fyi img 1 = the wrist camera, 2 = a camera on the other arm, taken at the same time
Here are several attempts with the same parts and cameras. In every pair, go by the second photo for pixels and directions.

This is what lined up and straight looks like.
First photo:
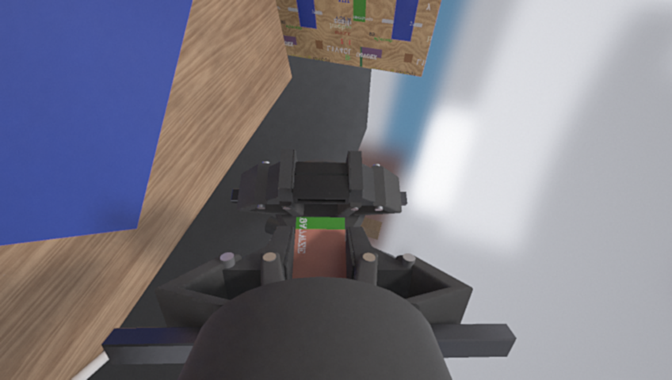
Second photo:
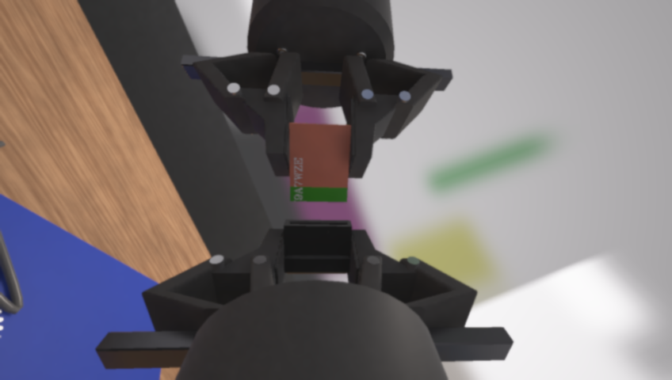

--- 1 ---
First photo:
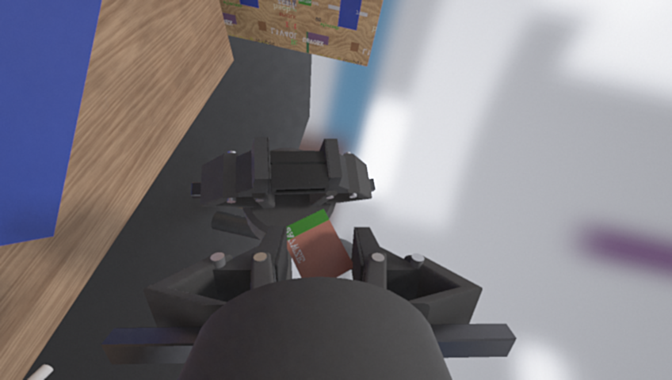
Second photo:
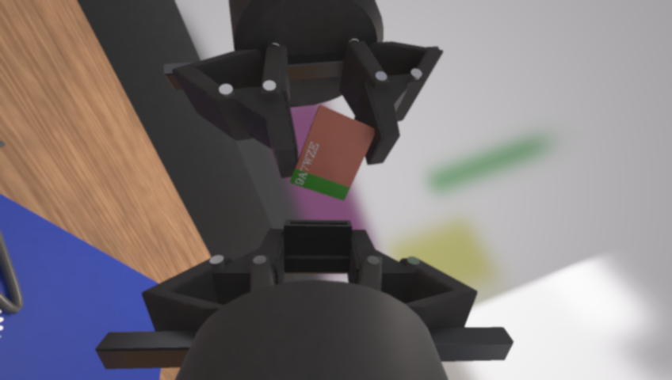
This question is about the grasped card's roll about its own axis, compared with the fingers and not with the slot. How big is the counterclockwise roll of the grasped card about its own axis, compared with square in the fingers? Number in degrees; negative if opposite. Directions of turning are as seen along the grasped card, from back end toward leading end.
-2
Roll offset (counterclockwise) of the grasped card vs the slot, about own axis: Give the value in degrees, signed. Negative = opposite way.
9
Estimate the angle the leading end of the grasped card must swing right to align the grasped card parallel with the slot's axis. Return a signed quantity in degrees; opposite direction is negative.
21
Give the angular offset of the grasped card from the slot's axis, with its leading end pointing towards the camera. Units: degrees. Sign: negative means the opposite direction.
-3
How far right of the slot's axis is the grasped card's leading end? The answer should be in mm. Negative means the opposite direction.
-1
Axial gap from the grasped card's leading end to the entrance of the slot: 15 mm

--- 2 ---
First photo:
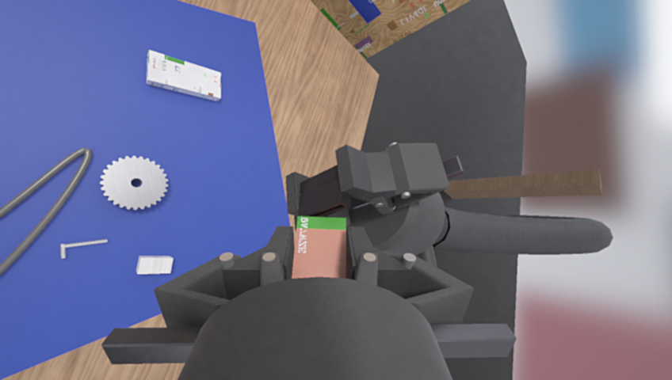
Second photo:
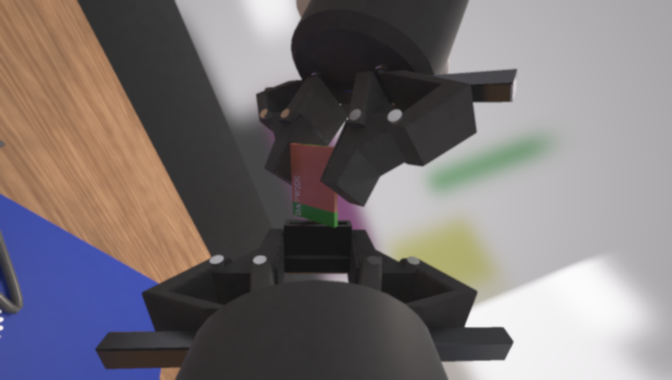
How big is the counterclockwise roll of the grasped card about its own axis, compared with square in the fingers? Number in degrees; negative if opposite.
0
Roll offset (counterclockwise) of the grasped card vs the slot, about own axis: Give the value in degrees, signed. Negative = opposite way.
-42
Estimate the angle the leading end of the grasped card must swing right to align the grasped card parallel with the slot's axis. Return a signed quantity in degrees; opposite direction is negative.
-2
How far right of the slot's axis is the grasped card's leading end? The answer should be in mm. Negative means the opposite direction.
-2
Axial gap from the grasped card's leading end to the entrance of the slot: 2 mm

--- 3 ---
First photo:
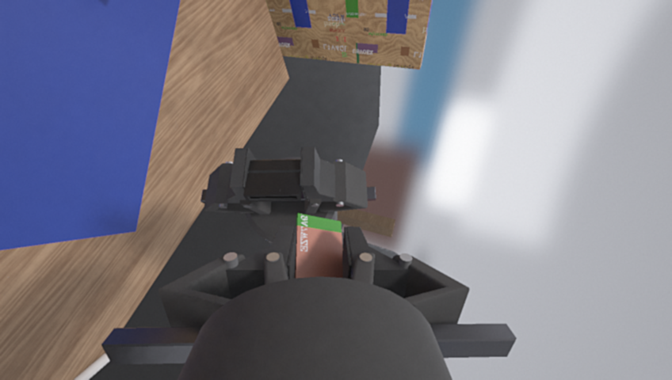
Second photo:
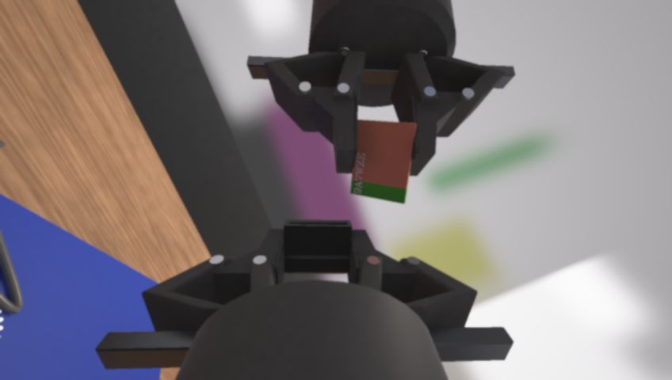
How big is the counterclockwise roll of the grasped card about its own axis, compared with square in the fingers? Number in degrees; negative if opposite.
-26
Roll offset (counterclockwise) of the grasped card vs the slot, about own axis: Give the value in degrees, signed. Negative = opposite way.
-30
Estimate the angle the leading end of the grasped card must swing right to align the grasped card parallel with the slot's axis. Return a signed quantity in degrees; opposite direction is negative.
2
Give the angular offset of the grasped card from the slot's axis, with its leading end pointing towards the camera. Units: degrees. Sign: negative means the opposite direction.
1
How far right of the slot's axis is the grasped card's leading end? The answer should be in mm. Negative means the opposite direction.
25
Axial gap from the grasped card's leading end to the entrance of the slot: 12 mm

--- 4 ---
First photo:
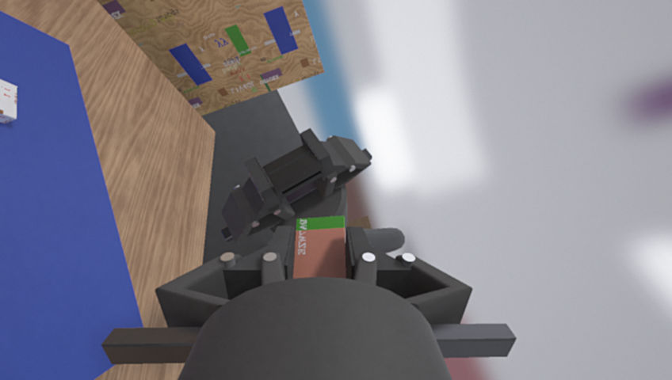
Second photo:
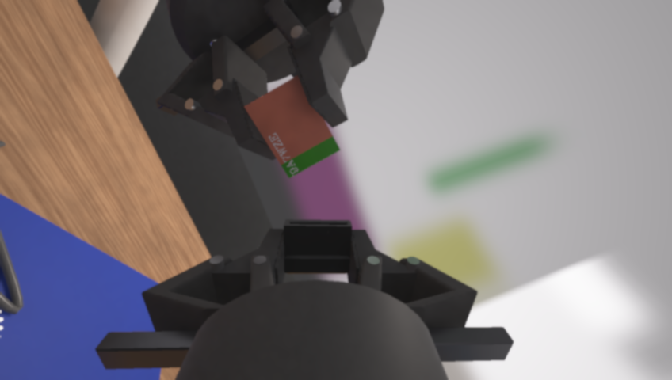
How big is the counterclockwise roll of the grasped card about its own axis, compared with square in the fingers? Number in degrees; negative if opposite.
11
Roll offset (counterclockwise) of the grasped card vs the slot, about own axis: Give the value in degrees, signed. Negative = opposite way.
1
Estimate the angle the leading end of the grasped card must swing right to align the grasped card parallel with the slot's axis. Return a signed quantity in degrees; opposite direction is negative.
-31
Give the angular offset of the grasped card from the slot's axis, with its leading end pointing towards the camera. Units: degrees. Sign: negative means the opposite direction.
-3
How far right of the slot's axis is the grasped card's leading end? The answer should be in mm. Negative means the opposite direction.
-2
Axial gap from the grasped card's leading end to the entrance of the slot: 26 mm

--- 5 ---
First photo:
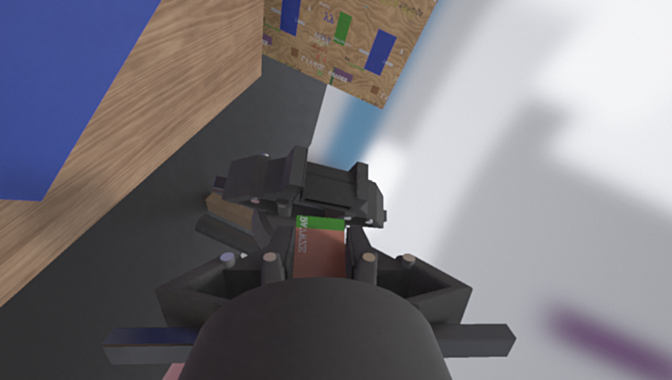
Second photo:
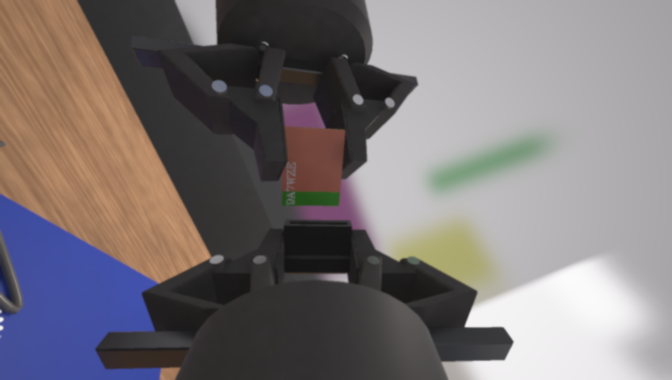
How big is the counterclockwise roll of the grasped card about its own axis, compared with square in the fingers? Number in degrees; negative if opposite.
-10
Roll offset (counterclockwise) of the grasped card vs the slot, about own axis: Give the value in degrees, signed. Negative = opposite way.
8
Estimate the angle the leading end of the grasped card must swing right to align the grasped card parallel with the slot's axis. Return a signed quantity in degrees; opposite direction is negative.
2
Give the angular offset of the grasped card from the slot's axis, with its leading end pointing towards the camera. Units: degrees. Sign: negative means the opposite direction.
-3
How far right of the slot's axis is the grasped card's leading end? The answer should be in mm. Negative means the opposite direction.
-3
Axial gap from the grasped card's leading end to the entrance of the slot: 8 mm
